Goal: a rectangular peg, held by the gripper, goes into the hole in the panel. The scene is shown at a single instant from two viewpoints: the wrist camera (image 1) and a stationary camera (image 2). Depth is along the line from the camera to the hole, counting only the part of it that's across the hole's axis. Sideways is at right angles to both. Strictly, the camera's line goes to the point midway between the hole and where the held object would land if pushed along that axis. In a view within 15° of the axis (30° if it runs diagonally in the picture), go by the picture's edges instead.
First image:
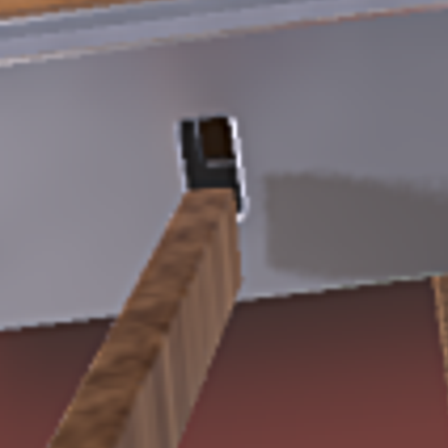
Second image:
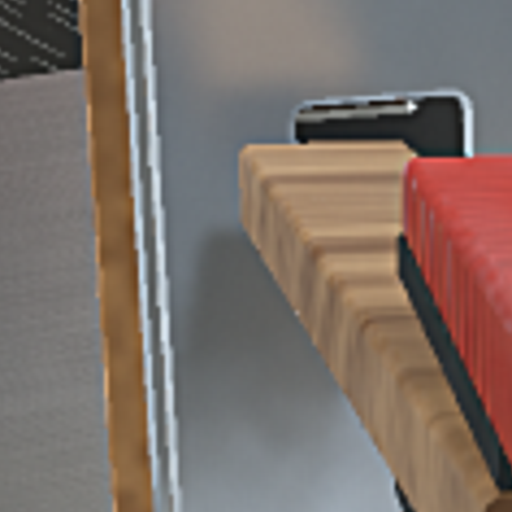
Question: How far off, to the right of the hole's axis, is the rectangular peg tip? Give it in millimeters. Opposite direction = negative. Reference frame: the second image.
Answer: -4
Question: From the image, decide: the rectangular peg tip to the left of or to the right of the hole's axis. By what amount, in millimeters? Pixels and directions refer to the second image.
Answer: 4 mm left
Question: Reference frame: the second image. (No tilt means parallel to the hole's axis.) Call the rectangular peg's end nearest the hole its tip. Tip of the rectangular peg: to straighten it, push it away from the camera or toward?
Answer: Toward
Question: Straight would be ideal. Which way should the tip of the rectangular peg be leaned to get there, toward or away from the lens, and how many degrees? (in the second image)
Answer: Toward the lens, 5.3°
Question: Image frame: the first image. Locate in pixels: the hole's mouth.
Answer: (210, 169)
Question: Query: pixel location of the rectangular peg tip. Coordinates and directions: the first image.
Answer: (213, 238)
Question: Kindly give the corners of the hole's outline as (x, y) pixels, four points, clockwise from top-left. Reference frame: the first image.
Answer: (177, 123), (230, 116), (244, 215), (191, 222)
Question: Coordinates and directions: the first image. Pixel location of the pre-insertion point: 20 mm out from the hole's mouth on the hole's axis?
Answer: (198, 234)
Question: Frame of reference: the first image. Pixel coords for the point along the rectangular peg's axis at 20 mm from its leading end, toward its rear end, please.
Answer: (176, 317)
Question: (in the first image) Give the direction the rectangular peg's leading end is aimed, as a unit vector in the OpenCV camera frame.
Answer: [0.10, -0.14, 0.98]
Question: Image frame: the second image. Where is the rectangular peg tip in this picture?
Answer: (324, 185)
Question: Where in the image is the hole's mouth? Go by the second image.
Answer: (381, 145)
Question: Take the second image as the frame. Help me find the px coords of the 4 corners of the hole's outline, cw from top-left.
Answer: (295, 109), (463, 95), (467, 181), (299, 194)
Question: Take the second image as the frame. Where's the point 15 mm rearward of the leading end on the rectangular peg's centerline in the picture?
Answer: (357, 226)
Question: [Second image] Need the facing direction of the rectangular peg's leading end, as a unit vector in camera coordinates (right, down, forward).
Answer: [-0.10, -0.09, 0.99]
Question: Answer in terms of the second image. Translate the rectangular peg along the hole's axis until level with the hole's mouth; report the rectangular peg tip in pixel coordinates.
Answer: (307, 152)
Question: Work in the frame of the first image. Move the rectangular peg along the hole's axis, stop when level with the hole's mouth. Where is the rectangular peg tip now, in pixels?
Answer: (217, 213)
